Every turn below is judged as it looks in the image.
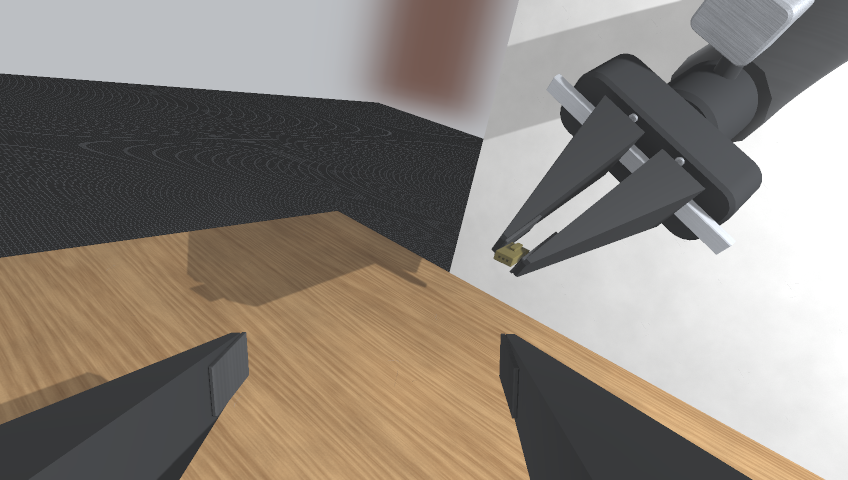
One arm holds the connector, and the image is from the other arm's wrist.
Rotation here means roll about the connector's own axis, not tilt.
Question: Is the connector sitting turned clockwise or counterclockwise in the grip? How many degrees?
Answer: 24° counterclockwise
